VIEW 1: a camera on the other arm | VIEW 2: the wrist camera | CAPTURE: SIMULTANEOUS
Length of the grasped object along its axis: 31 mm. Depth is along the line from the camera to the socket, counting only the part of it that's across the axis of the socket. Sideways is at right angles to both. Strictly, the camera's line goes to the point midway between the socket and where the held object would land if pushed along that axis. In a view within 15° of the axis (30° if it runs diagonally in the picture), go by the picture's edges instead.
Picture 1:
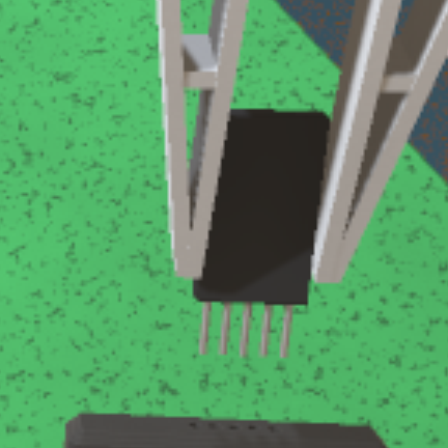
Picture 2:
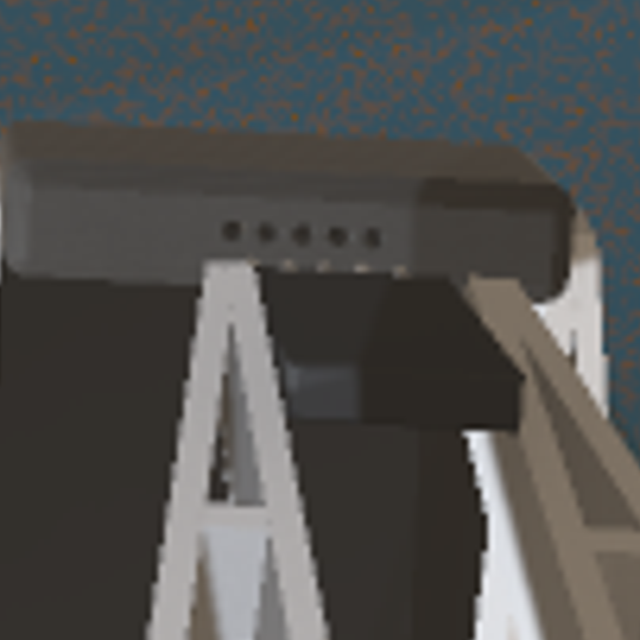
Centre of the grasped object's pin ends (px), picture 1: (242, 354)
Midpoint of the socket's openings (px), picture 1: (234, 426)
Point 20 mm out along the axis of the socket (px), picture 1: (250, 280)
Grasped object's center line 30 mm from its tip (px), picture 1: (268, 123)
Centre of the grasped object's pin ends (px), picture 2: (324, 268)
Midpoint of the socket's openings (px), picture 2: (304, 235)
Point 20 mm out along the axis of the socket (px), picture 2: (347, 305)
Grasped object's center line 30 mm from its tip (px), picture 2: (401, 392)
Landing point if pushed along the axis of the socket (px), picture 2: (304, 235)
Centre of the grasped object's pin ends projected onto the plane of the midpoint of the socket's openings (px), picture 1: (234, 426)
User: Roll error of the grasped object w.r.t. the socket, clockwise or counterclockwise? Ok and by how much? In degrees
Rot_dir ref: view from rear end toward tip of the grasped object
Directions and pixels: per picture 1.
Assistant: 0 deg
